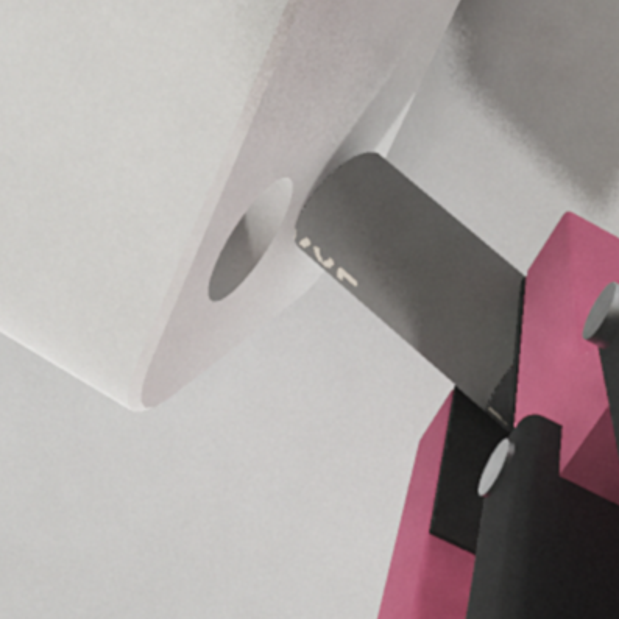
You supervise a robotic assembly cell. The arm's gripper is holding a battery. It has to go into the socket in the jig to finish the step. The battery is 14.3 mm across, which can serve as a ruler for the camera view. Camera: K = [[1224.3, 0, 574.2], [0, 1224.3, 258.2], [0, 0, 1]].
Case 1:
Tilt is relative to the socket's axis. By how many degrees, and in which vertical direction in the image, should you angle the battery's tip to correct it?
10° down
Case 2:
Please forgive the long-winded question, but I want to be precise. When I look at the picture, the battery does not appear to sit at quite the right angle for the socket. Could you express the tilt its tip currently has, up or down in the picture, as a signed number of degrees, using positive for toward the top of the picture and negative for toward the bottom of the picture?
+10°
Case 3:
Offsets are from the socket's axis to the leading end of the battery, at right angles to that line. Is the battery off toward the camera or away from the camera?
away from the camera
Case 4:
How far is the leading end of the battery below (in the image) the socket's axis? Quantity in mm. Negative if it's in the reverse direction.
-9
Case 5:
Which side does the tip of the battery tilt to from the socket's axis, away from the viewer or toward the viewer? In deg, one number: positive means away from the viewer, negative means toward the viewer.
10
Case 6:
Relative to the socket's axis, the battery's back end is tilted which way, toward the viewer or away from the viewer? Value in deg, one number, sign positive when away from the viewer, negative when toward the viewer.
-10
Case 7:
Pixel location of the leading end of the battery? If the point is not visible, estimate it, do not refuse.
[337, 199]
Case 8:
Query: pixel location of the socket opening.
[251, 239]
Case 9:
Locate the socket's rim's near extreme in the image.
[232, 231]
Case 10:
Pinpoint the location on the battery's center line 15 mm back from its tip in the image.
[431, 279]
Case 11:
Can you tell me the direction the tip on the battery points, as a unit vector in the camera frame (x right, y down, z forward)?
[-0.75, -0.62, 0.22]
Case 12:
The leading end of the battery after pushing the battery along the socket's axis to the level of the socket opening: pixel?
[325, 191]
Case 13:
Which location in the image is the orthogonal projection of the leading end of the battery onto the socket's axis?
[265, 248]
